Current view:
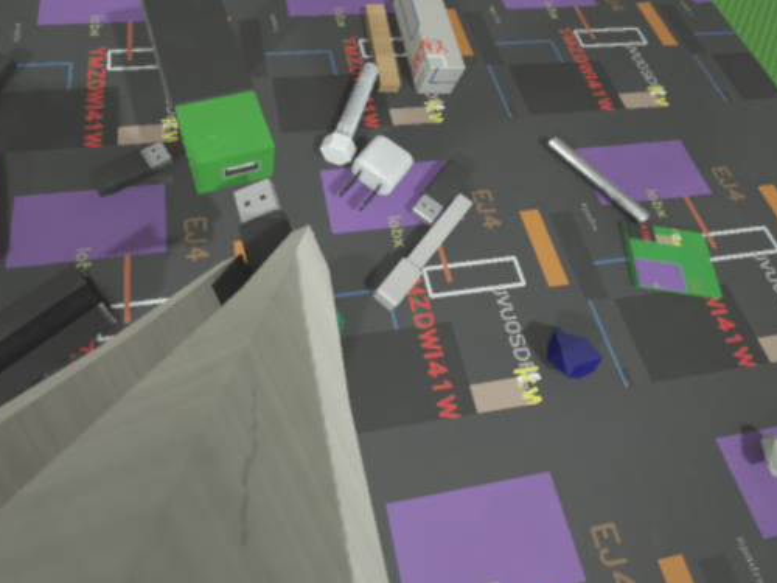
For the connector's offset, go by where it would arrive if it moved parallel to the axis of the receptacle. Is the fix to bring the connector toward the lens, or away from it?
Away from the lens, 9 mm.
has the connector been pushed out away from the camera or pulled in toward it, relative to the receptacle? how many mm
pulled in toward the camera, 9 mm
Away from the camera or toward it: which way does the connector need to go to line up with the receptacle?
away
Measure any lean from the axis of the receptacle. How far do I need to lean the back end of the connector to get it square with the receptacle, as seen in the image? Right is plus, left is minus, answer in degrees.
2°
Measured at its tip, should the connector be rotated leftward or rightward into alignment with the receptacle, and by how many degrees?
Leftward, 2°
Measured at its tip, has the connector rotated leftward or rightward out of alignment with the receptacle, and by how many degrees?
Rightward, 2°
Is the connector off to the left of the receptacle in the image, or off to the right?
It's off to the right.
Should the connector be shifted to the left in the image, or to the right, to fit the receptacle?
It should be shifted to the left.
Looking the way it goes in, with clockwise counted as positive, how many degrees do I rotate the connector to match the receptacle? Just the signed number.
+22
